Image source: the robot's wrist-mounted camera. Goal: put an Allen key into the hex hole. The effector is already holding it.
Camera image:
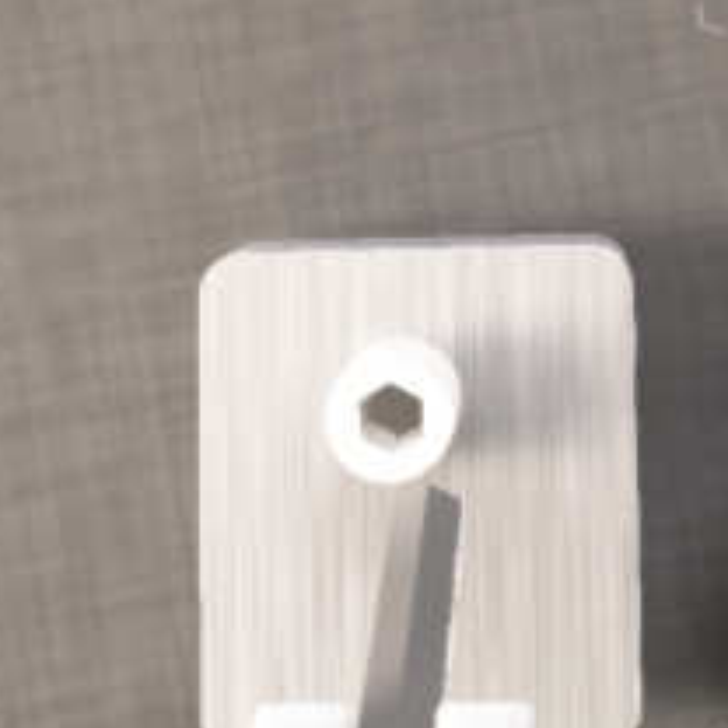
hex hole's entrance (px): (390, 418)
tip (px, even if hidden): (429, 513)
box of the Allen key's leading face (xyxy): [399, 486, 458, 539]
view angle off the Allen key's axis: 37.7°
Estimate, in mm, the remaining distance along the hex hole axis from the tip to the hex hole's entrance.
Hard to tell when looking along the axis: roughly 10 to 30 mm. A side view would settle it.
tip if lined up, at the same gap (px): (374, 448)
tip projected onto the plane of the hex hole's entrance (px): (441, 477)
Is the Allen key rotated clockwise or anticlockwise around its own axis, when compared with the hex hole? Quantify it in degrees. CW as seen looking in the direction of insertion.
clockwise, 1.6°
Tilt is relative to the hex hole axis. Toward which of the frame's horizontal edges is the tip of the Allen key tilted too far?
Toward the top edge
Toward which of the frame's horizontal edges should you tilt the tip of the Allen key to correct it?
Toward the bottom edge
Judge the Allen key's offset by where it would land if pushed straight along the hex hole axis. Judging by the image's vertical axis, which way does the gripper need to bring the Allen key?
Up
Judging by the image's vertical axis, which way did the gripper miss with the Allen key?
Down
